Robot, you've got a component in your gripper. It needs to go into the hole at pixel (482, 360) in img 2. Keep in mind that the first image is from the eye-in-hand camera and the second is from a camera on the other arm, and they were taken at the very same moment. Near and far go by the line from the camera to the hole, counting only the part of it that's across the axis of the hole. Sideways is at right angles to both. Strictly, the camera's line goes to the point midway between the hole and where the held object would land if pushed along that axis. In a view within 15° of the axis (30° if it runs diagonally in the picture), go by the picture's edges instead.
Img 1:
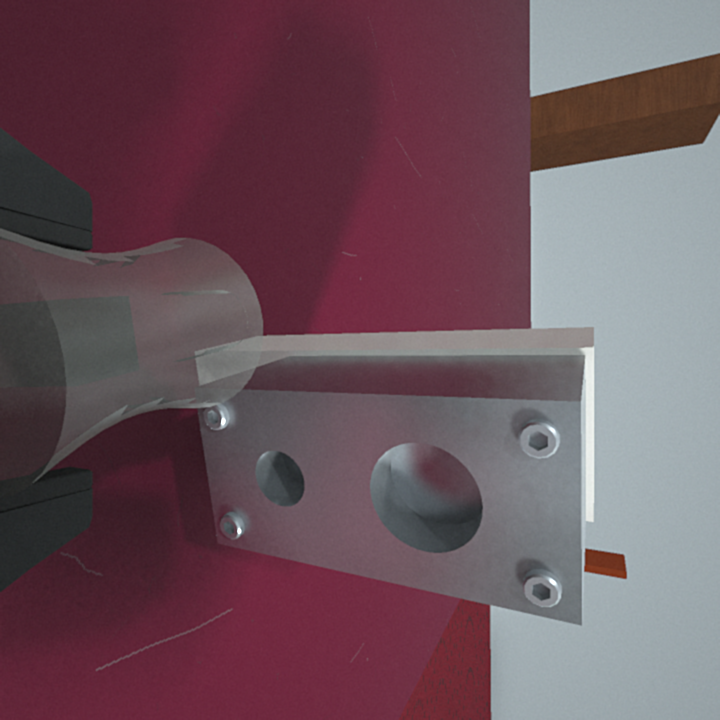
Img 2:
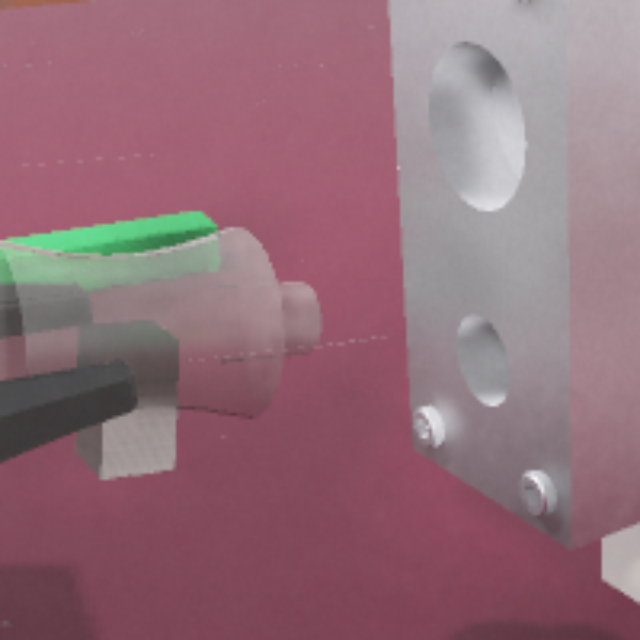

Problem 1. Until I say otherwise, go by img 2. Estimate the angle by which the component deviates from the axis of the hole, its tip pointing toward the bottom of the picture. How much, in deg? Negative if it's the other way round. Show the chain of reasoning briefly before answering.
Tip at x=305, y=317
30 mm back along its center line: x=89, y=335
If it were straight, that would be at x=93, y=372
The difference has a component of 36.0 px toward the top of the picture
At about 7.99 px/mm, that's 36.0 / 7.99 = 4.5 mm
Its tail end leans asin(4.5 / 30) = 9° that way, so its tip points toward the bottom of the picture
=> 9
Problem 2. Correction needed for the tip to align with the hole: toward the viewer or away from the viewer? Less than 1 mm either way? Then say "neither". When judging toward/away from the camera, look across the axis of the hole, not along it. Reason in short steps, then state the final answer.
Img 2: tip at x=305, y=317, hole at x=482, y=360
Img 1: tip at x=222, y=319, hole at x=279, y=478
Let g be the gap along the axis, d the offset away from img 2's camera, and s the offset downward in img 2
s ≈ -11.5 mm
In img 2 it looks 21.6 mm out along the axis: 0.85 g + 0.52 d + 0.02 s = 21.6
In img 1 it looks -27.4 mm across the axis (down is positive): -0.99 d - 0.17 s = -27.4
Solving: g = 7.5 mm, d = 29.7 mm
=> Toward
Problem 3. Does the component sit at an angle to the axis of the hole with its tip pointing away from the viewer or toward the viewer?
Away
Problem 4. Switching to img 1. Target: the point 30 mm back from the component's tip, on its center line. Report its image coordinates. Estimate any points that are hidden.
x=67, y=343
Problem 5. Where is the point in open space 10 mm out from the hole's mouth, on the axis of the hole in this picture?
x=245, y=502
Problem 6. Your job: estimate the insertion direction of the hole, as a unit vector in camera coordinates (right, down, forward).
[0.44, -0.20, 0.88]
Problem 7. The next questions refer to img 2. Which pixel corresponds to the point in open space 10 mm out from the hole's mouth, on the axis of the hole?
x=413, y=381
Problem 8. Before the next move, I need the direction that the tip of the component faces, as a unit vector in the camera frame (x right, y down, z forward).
[0.82, -0.07, 0.57]
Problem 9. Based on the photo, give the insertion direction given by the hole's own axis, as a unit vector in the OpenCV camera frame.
[0.81, -0.23, 0.55]
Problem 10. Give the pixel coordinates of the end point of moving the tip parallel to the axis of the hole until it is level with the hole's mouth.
x=352, y=305
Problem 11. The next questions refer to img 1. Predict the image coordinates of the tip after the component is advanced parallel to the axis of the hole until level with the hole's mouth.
x=250, y=314
